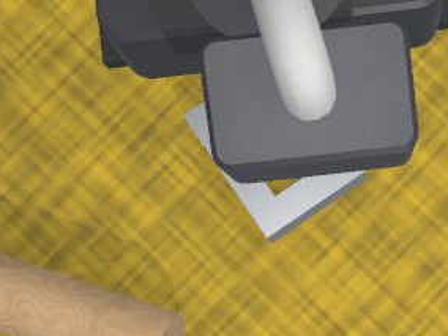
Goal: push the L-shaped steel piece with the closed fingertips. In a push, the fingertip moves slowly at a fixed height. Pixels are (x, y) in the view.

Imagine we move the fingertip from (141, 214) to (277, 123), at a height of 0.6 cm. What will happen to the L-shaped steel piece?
It slides, and turns clockwise by about 50° (seen from above).
